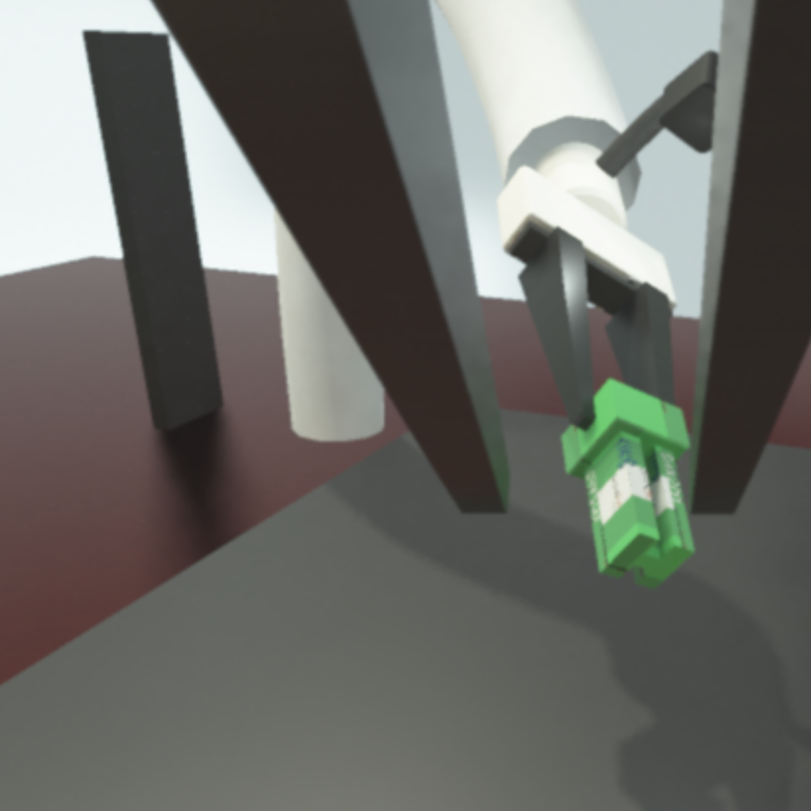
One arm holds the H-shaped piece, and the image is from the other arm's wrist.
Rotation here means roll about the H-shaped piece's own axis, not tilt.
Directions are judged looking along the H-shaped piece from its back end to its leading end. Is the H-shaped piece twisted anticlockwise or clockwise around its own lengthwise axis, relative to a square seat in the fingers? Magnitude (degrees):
clockwise, 4°
